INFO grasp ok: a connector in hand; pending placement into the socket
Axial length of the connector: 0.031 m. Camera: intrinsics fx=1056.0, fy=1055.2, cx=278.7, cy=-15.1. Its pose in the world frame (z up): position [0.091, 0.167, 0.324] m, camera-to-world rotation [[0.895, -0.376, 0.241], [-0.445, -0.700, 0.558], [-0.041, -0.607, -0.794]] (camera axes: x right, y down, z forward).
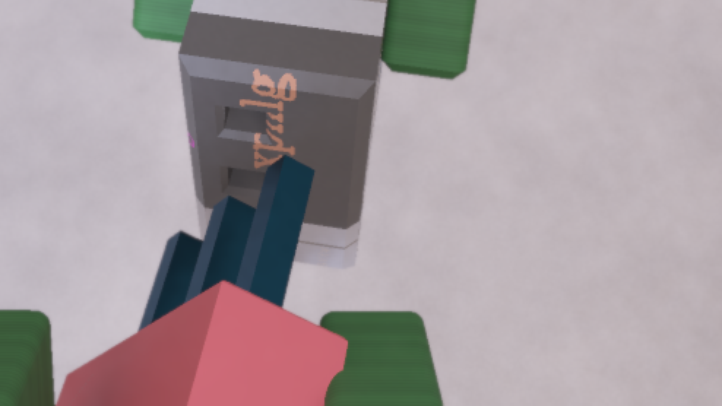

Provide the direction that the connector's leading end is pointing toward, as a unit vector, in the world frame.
[0.63, 0.77, -0.07]
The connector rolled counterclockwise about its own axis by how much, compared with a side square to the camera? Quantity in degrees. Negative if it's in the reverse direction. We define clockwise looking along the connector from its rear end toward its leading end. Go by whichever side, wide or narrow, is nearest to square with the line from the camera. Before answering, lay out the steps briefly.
Across its leading end, its midline runs from (221, 200) to (249, 214)
Square to the camera, that would run from (219, 203) to (251, 212)
So it's rolled about 21° clockwise
Answer: -21
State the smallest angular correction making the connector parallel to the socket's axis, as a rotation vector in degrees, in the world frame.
[0, 0, 3]
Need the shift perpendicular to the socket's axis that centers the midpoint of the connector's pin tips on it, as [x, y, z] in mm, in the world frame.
[0.0, -0.3, -3.1]
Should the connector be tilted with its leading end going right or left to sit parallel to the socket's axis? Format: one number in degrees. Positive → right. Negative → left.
-3
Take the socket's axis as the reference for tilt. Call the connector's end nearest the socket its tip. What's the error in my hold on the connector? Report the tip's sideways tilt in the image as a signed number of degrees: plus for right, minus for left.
3°
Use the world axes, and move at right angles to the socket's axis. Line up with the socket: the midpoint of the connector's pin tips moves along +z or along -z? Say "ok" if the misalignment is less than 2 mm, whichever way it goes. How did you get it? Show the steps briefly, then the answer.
Move right ≈ 0.7 mm, along [0.79, -0.59, -0.17]
Move farther from the camera ≈ 3.0 mm, along [-0.18, 0.04, -0.98]
z: 0.7 × -0.17 + 3.0 × -0.98 = -3.1 mm
Answer: -z
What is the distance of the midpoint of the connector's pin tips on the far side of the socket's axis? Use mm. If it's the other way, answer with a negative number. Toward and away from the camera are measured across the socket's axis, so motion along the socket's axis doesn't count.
-3.0
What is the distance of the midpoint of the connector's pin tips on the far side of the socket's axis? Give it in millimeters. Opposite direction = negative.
-3.0
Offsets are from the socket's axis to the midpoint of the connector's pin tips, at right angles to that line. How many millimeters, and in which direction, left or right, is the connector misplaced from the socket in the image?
0.7 mm, left
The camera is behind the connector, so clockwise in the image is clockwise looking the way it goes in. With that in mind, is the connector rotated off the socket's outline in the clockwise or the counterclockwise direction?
It's rotated off in the clockwise direction.
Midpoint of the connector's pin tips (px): (235, 207)
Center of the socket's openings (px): (246, 183)
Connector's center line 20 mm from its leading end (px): (184, 386)
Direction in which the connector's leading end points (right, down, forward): [0.22, -0.73, 0.64]
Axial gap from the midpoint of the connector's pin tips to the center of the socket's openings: 4.9 mm
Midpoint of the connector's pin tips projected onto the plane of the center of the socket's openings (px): (243, 169)
